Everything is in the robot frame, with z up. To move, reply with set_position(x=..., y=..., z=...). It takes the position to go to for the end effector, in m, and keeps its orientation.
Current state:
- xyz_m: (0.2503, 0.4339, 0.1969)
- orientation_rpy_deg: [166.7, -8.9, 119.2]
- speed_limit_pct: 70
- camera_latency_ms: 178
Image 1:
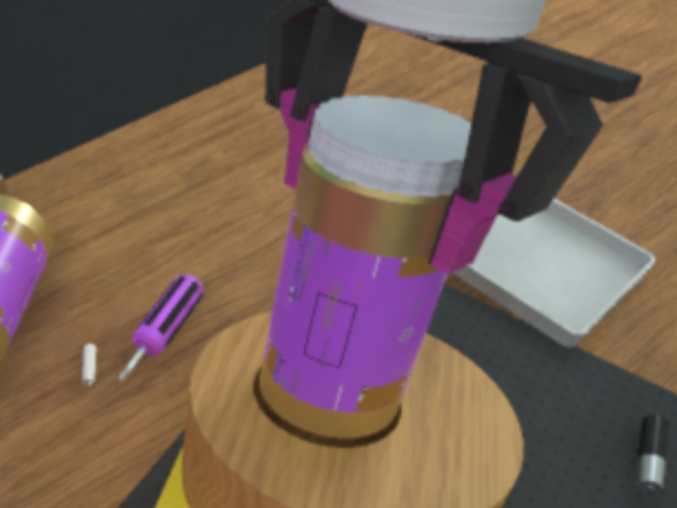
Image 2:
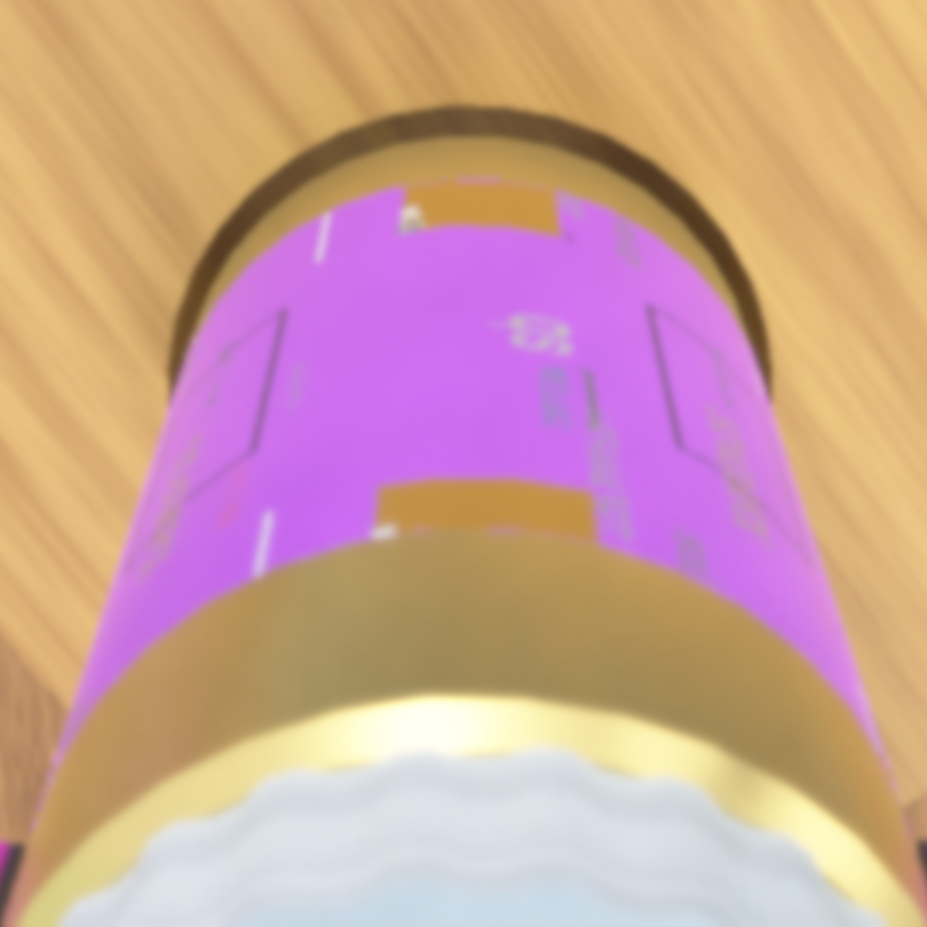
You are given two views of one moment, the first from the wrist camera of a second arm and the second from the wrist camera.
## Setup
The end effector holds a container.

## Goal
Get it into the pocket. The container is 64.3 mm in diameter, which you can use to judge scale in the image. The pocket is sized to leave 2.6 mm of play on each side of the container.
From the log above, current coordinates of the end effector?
(0.2503, 0.4339, 0.1969)
